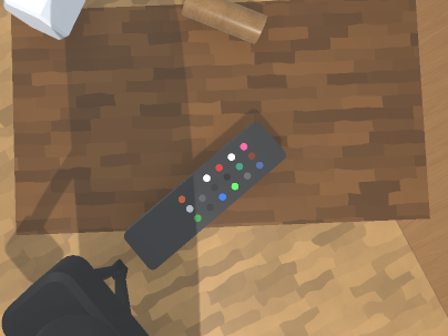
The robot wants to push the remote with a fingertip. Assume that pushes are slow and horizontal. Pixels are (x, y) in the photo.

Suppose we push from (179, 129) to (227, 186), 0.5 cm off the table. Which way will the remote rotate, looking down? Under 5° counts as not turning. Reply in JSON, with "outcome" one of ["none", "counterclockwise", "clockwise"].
{"outcome": "clockwise"}
